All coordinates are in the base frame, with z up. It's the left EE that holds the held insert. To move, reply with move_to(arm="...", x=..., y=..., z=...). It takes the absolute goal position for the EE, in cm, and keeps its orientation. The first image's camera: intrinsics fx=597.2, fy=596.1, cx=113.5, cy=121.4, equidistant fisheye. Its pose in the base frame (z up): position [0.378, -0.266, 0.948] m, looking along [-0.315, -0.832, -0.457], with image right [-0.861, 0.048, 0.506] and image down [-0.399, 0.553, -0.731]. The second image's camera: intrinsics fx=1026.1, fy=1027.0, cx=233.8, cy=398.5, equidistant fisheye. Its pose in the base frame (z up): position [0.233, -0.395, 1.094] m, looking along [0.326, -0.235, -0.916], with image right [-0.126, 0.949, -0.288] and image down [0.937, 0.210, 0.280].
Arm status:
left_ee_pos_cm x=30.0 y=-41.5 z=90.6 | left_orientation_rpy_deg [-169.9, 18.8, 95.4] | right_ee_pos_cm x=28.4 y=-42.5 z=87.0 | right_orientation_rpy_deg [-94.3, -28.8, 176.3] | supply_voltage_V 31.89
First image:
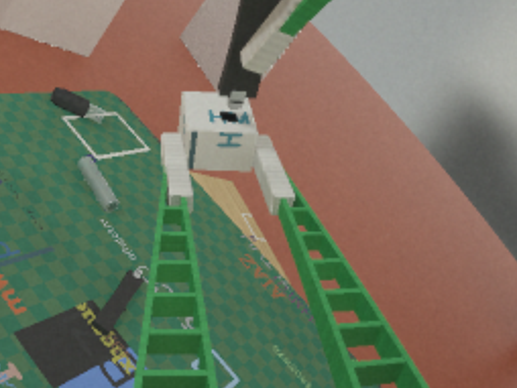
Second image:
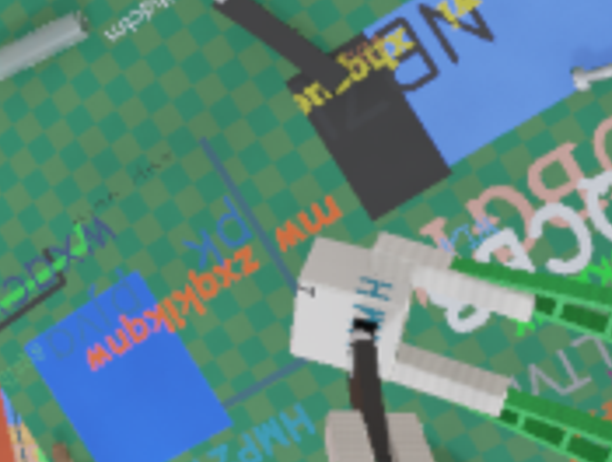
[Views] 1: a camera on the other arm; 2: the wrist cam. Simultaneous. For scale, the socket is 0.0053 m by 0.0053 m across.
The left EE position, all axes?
x=30.0 y=-41.5 z=90.6
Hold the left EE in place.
move_to(arm="left", x=30.0, y=-41.5, z=90.6)
